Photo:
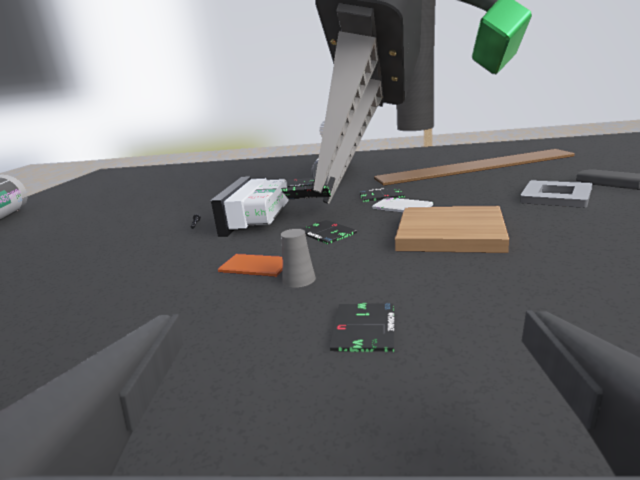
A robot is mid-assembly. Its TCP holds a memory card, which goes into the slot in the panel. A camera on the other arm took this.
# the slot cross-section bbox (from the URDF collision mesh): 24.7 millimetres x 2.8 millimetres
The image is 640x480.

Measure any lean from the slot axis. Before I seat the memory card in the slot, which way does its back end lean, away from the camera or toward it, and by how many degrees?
Away from the camera, by 5 degrees.
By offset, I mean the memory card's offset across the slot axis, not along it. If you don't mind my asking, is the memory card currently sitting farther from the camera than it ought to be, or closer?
closer
